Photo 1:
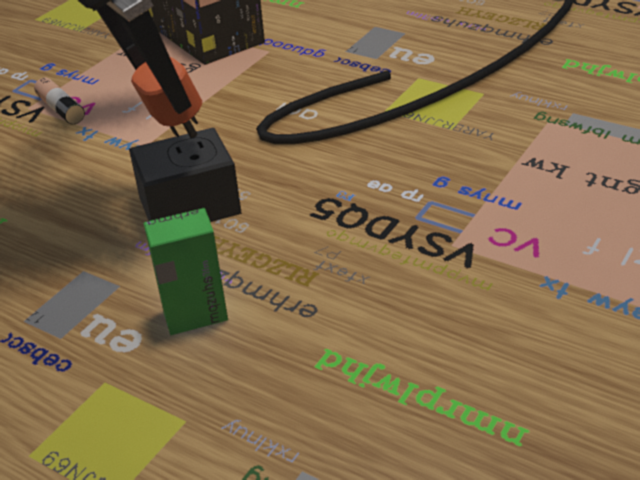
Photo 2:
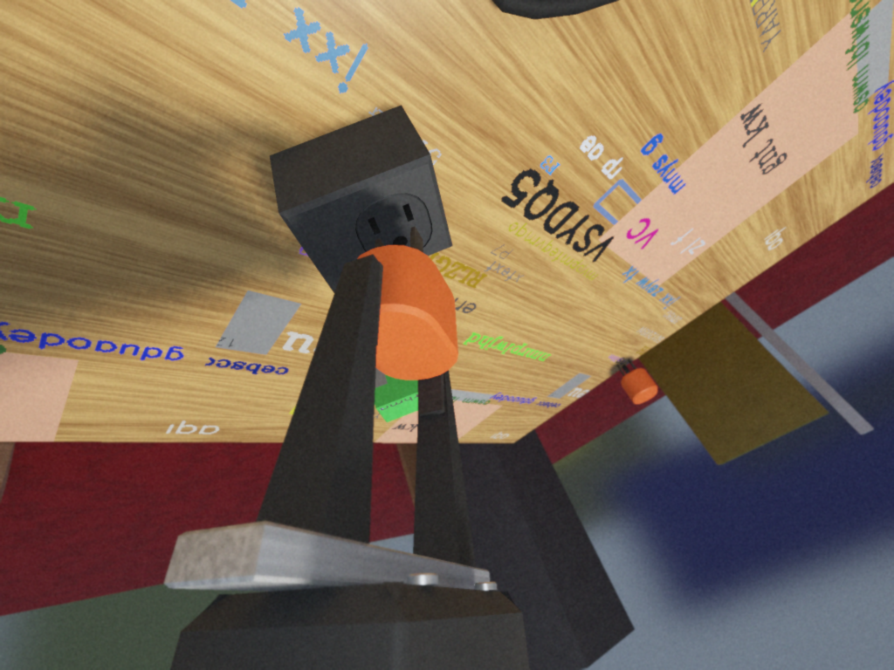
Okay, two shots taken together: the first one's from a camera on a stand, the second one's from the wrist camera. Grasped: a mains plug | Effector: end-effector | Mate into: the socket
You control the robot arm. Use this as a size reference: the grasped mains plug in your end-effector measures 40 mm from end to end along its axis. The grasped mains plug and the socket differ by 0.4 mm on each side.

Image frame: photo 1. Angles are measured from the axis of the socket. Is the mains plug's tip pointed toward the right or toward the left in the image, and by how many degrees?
Toward the right, 16.9°

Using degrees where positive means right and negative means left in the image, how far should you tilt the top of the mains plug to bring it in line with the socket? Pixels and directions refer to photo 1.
16.9°

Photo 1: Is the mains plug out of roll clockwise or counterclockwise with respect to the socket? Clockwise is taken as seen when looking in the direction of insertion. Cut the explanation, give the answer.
counterclockwise

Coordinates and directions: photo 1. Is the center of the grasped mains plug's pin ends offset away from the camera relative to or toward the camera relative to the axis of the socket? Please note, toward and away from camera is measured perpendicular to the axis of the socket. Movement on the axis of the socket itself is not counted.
away

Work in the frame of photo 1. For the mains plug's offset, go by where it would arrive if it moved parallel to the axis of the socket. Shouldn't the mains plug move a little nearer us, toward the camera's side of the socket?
Yes

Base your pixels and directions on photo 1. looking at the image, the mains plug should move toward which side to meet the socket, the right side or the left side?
the left side

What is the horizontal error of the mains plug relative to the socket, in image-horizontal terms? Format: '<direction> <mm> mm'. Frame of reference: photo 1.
right 1 mm
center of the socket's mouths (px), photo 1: (191, 151)
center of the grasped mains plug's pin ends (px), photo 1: (189, 132)
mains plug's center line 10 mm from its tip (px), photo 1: (181, 118)
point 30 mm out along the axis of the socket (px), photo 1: (183, 105)
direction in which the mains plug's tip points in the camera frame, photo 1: [0.34, 0.69, 0.64]
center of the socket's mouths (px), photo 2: (395, 230)
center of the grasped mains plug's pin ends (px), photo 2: (406, 249)
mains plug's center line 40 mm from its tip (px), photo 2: (403, 349)
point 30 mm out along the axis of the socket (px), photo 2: (420, 289)
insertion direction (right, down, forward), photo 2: [-0.33, -0.77, 0.55]
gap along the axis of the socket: 12 mm
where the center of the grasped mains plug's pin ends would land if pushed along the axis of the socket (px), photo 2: (396, 227)
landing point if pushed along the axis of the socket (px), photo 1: (192, 150)

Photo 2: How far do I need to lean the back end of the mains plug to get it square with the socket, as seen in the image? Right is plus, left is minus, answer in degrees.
16.7°

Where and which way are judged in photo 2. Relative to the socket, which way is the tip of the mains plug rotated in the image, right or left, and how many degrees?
Right, 16.7 degrees
